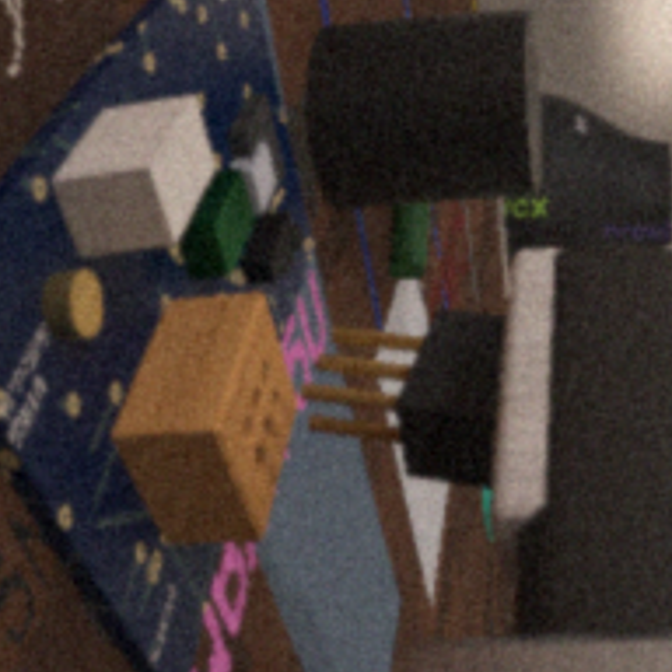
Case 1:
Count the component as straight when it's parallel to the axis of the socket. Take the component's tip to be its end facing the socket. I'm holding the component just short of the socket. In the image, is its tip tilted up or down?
Up
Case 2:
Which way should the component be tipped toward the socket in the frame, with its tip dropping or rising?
dropping
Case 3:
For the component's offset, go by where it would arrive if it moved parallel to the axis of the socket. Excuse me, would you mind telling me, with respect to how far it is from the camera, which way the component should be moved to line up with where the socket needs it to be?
Farther from the camera
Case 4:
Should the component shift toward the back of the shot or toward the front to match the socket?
Toward the back
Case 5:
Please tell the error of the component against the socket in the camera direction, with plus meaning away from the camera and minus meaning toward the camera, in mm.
-3.8 mm
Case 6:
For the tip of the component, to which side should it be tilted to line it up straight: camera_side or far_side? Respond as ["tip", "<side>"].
["tip", "camera_side"]
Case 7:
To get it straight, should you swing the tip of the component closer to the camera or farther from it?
closer
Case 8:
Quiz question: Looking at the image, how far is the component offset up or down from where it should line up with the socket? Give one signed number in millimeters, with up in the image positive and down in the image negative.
+2.8 mm
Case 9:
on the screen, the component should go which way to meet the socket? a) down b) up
a
